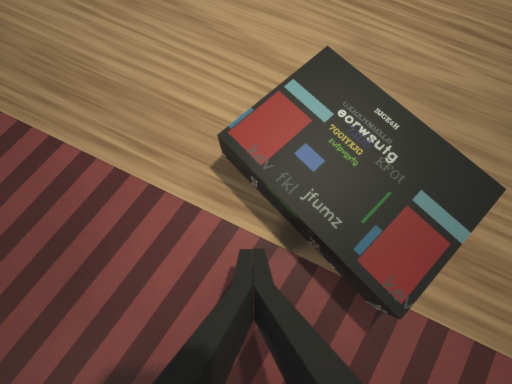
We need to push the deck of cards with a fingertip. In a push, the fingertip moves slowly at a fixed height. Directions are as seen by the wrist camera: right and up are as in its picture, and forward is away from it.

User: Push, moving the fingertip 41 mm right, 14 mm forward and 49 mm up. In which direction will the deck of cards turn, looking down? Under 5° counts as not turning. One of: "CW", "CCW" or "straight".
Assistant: CW
